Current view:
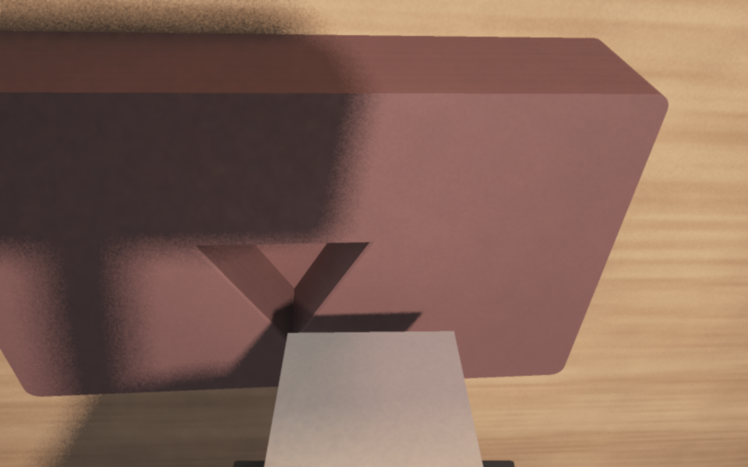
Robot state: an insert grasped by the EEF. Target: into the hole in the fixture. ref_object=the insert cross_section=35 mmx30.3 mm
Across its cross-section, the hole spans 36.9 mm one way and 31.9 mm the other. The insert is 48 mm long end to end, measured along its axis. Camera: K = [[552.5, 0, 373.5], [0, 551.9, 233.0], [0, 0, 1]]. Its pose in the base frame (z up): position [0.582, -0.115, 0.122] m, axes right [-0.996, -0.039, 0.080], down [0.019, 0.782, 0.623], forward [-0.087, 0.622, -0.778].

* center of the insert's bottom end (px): [371, 367]
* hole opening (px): [286, 281]
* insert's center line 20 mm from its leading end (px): [372, 443]
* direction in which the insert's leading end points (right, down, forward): [-0.02, -0.51, 0.86]
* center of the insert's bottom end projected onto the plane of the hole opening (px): [366, 316]
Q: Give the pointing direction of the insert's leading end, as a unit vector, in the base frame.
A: [-0.07, 0.14, -0.99]
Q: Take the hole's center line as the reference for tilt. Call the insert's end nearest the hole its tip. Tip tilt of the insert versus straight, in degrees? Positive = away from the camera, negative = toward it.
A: +8°
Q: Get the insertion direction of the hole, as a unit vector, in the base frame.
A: [0.00, 0.00, -1.00]
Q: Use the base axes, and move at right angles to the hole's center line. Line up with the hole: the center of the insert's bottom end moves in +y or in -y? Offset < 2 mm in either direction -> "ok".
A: -y
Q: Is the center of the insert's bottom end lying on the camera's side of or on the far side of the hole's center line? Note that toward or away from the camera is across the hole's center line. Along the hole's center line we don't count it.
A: far side
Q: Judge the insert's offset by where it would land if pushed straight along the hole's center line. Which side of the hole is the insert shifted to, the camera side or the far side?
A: The far side, 12.2 mm.
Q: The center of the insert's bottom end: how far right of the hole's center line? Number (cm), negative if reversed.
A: +1.83
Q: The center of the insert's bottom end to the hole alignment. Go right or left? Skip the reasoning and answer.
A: left
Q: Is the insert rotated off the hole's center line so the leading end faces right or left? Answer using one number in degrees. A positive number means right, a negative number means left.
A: +4
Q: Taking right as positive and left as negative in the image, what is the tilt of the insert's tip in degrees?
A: 4°
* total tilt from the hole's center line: 9 degrees
